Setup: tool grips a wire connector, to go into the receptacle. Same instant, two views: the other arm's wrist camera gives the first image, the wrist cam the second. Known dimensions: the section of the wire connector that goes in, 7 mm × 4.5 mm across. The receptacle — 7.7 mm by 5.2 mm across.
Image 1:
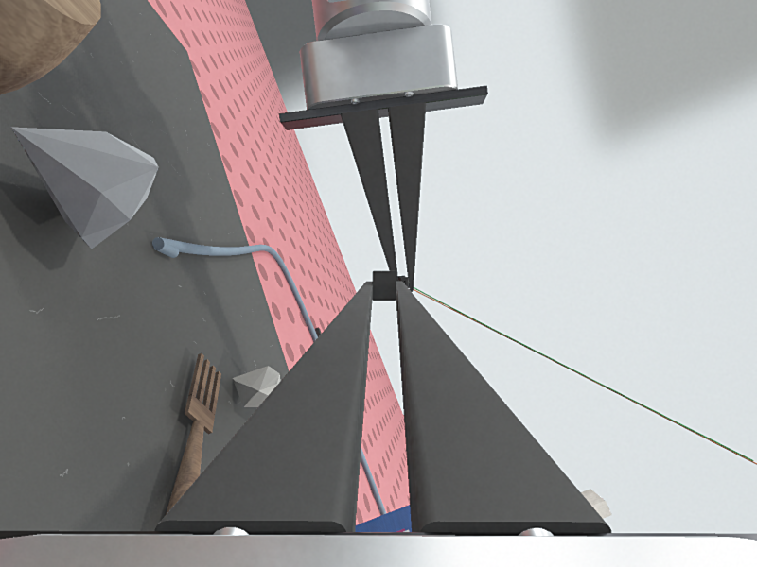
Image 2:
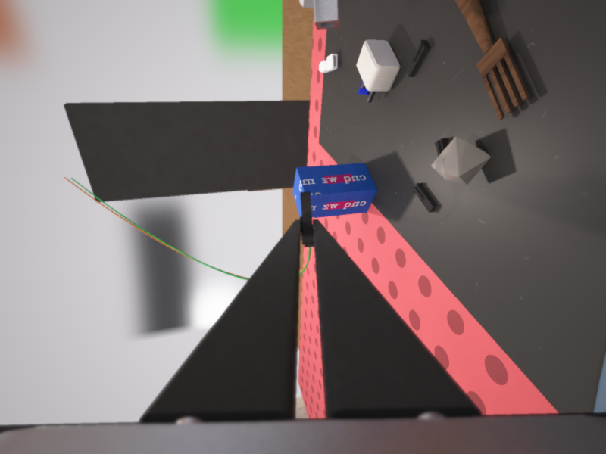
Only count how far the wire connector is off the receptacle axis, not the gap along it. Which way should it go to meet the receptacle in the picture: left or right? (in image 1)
Left
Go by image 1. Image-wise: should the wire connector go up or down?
Up
